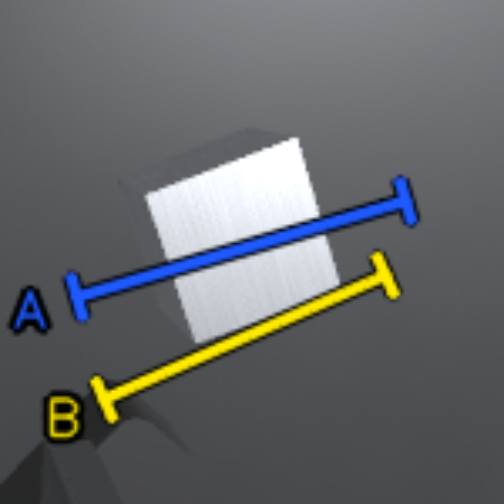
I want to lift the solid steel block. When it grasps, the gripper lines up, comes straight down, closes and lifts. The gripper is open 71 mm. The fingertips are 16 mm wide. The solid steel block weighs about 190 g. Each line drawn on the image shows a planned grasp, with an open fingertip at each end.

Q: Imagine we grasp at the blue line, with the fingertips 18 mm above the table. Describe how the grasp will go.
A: It's held firmly, and lifts cleanly.
